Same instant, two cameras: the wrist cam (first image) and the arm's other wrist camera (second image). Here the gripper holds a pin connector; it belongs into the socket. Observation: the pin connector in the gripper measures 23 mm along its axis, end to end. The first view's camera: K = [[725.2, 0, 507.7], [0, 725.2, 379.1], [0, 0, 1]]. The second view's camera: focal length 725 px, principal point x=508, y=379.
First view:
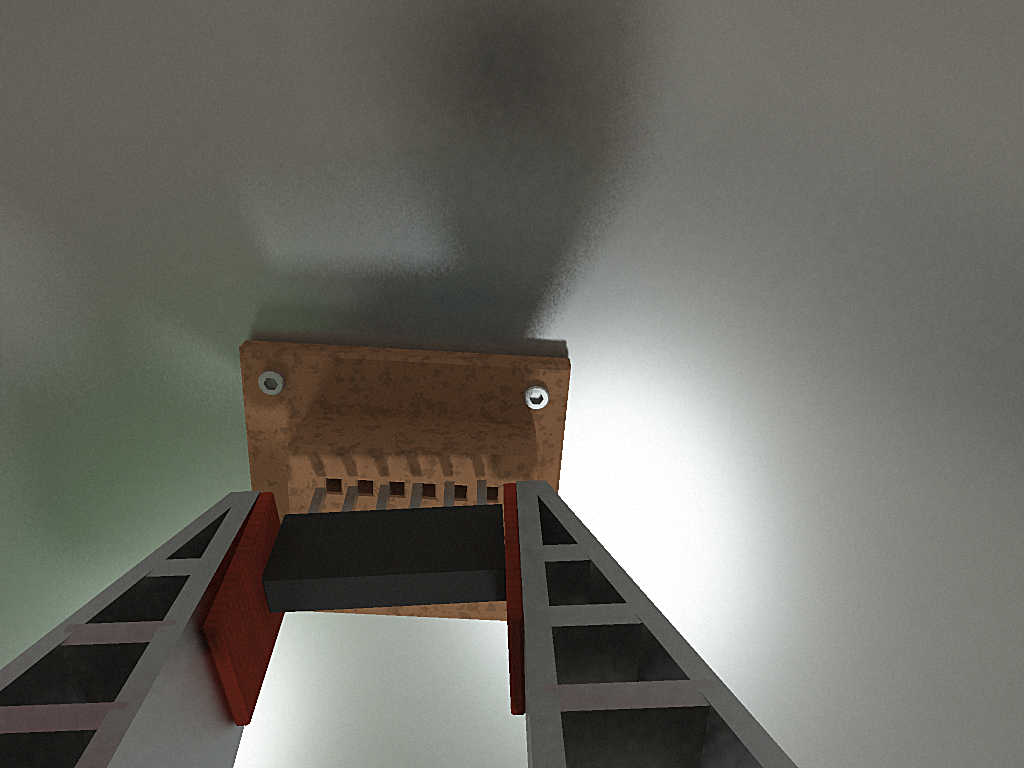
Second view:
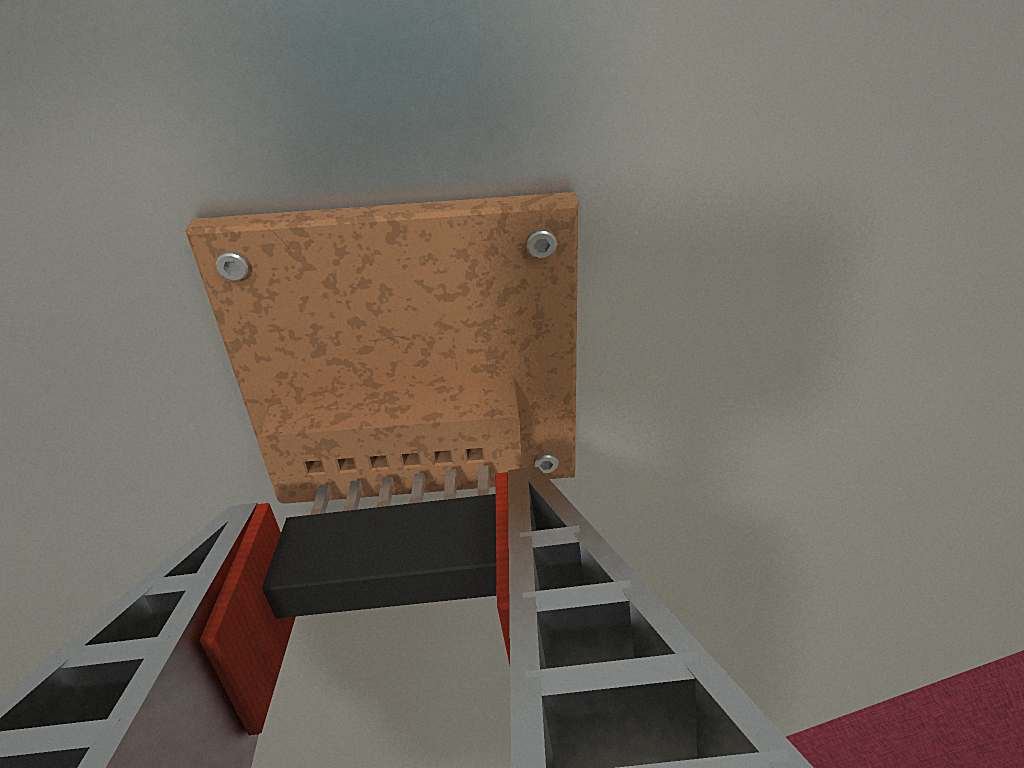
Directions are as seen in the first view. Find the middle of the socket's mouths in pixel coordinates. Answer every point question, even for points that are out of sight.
x=412, y=490
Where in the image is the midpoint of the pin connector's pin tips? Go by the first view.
x=401, y=487
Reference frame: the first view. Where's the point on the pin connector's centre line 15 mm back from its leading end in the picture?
x=392, y=551
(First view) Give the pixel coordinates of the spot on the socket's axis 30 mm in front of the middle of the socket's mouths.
x=382, y=617
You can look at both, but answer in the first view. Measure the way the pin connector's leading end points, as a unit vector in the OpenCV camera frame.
[-0.04, -0.46, 0.89]
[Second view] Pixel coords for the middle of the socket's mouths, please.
x=394, y=461
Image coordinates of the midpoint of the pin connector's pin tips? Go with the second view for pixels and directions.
x=404, y=478
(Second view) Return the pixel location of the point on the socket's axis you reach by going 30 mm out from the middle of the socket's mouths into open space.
x=379, y=627
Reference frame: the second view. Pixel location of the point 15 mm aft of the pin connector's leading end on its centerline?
x=392, y=548
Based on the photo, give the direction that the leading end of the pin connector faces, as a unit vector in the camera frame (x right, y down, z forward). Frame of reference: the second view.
[-0.01, -0.54, 0.84]
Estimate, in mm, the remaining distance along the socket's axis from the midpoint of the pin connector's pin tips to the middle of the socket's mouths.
2.2 mm
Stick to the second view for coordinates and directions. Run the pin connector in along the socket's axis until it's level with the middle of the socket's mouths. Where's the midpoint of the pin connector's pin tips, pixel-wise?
x=404, y=469
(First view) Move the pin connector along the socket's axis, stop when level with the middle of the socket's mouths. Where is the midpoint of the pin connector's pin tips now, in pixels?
x=403, y=480
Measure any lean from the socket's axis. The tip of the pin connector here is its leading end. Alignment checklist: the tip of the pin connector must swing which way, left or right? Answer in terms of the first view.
right
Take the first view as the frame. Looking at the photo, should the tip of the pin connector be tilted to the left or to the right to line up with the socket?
To the right.
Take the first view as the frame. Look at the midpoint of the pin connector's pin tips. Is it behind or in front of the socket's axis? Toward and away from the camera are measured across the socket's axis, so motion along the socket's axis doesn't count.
in front
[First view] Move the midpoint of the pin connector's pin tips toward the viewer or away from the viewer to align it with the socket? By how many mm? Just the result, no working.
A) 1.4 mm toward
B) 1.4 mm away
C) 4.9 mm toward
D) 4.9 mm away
B
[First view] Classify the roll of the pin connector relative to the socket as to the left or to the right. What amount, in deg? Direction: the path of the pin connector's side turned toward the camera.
5 degrees left
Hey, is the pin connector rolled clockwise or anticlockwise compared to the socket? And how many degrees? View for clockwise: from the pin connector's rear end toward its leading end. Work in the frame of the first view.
5 degrees anticlockwise
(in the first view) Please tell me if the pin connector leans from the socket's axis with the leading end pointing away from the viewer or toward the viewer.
toward
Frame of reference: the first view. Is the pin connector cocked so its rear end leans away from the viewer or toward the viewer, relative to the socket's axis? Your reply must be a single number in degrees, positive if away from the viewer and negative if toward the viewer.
+4
